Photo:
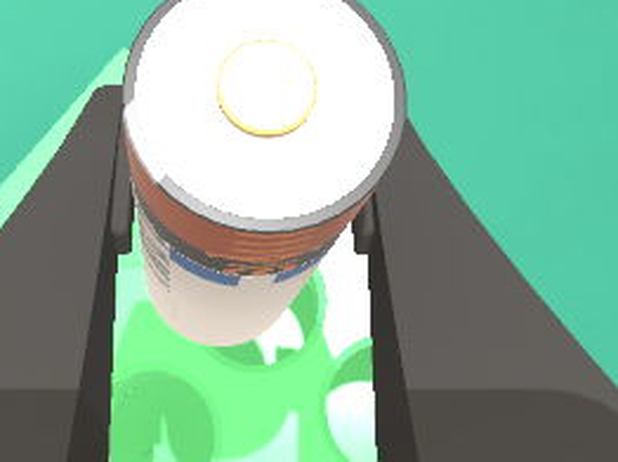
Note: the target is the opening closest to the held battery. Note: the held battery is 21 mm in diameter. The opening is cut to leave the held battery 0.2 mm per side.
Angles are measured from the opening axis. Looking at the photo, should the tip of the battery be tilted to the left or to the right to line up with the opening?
To the right.
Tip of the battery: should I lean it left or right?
Right.
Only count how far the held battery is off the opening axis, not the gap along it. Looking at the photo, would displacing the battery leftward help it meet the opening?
No
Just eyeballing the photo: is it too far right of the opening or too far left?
It's too far left.
